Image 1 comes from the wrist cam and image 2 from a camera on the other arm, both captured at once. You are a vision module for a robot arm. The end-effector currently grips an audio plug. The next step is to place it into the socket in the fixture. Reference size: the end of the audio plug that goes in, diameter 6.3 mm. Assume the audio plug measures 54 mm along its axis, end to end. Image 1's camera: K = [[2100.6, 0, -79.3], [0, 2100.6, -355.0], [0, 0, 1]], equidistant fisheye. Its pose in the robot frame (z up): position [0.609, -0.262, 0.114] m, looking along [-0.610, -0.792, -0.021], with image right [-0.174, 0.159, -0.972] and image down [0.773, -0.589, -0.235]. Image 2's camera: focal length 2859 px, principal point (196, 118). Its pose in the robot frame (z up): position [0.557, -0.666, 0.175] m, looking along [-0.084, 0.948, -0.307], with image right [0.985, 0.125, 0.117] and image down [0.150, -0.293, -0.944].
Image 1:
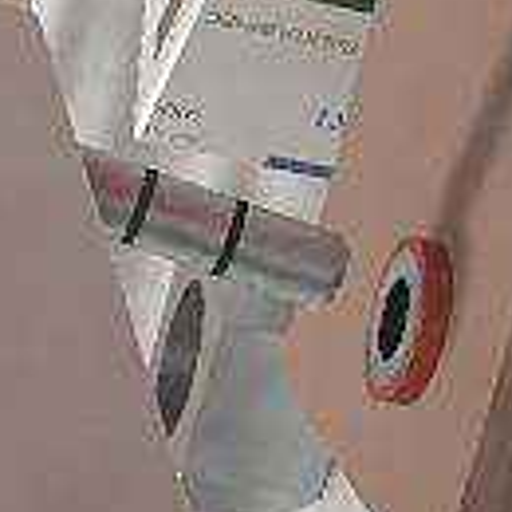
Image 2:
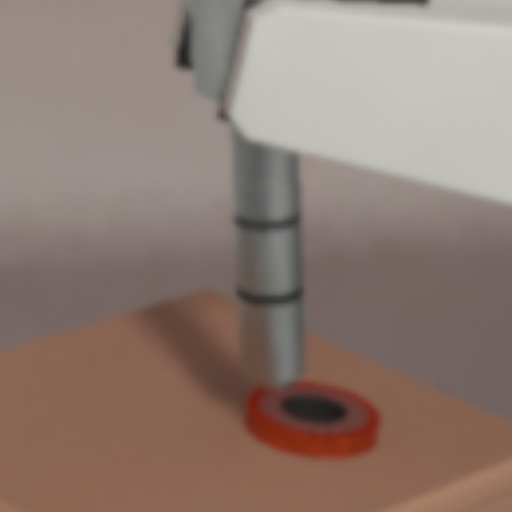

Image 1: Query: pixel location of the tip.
(339, 275)
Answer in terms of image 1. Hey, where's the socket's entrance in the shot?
(394, 318)
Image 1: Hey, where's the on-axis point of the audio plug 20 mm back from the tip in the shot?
(102, 193)
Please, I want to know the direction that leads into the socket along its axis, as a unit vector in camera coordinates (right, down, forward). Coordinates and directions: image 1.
[0.97, 0.23, 0.02]
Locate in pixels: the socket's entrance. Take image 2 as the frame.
(313, 409)
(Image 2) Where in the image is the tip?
(273, 379)
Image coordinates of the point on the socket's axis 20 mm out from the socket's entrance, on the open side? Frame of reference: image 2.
(340, 218)
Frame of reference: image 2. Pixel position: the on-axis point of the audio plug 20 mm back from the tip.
(266, 184)
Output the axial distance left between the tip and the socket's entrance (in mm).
3.8 mm
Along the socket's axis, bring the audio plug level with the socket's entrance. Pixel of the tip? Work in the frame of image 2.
(268, 415)
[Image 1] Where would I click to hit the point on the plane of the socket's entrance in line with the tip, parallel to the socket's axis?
(383, 283)
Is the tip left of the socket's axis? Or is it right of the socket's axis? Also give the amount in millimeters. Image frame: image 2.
Left, 4.2 mm
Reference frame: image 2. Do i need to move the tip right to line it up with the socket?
Yes
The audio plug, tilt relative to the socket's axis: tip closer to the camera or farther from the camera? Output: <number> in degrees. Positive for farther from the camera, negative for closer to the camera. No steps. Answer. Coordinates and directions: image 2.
+1
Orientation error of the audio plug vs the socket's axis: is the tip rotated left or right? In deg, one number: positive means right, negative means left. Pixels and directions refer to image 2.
+9
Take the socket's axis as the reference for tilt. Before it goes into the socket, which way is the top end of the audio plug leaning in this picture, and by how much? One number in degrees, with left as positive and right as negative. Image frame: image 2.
9°
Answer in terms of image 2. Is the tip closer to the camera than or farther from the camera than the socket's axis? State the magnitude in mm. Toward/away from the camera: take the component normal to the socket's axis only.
Closer, 3.1 mm
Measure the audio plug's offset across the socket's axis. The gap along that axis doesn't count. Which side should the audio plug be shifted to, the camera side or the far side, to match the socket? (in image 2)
The far side, 3.1 mm.
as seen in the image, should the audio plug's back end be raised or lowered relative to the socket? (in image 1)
it should be lowered.
